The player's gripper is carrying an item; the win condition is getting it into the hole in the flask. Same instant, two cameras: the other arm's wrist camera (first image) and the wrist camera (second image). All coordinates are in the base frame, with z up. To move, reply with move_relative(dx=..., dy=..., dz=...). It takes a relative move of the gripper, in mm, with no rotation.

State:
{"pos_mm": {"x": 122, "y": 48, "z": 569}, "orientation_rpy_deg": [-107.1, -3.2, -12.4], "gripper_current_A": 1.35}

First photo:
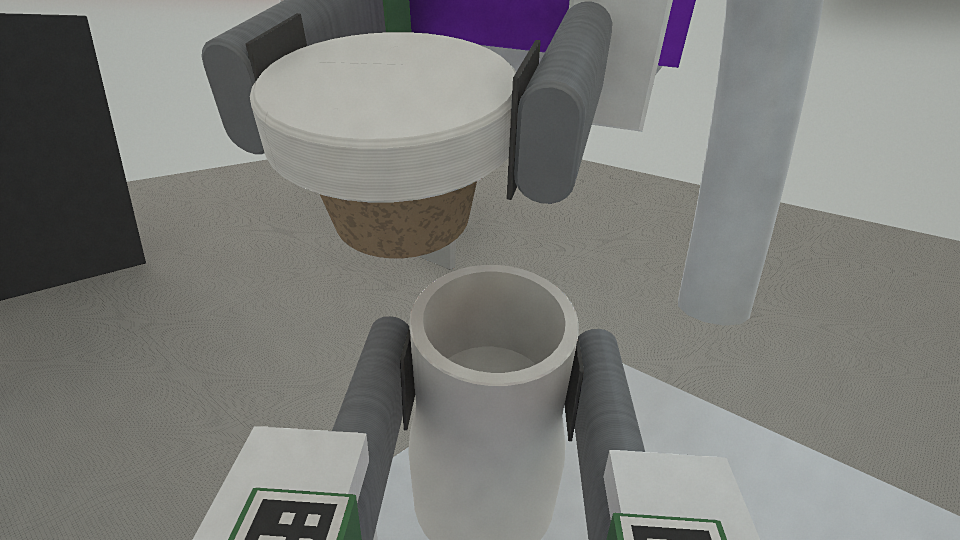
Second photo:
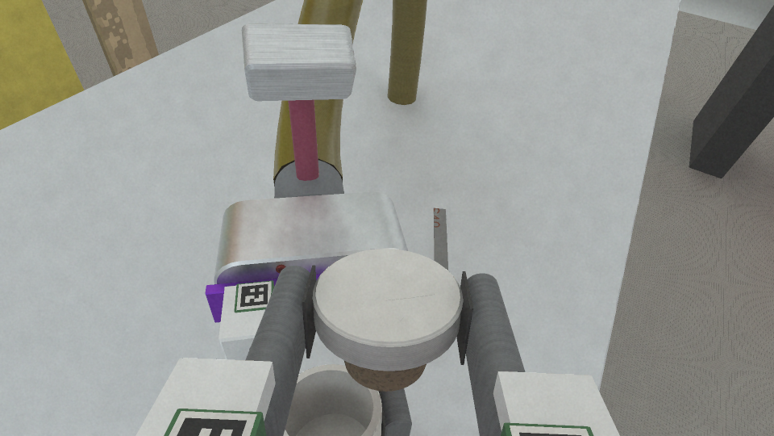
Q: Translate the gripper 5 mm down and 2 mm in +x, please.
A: move_relative(dx=2, dy=0, dz=-5)
